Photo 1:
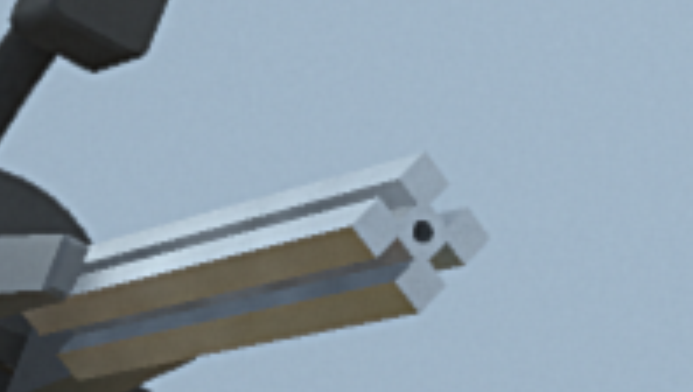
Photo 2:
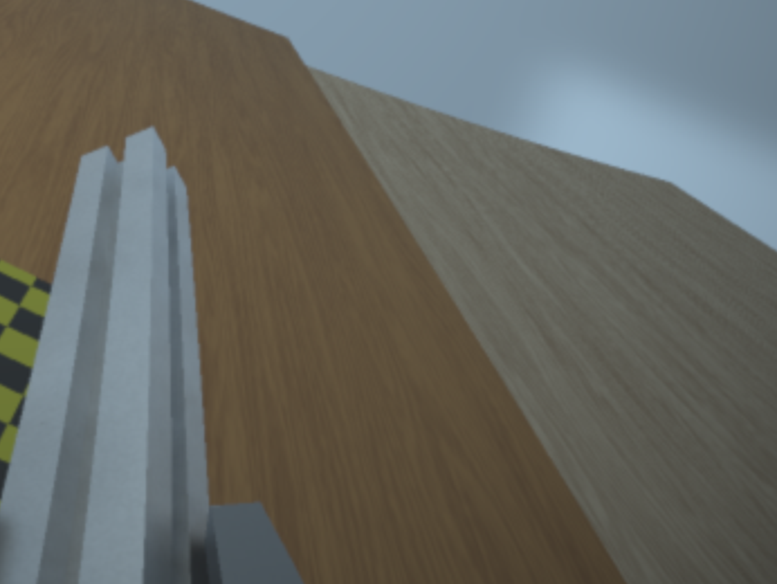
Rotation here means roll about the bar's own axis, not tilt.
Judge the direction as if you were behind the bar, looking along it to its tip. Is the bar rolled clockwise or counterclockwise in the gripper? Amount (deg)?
Counterclockwise, 26°
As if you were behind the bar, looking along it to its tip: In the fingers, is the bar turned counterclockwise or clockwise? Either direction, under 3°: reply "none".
Counterclockwise
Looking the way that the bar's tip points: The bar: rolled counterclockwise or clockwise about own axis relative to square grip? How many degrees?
Counterclockwise, 26°
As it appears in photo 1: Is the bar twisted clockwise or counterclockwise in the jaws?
Clockwise
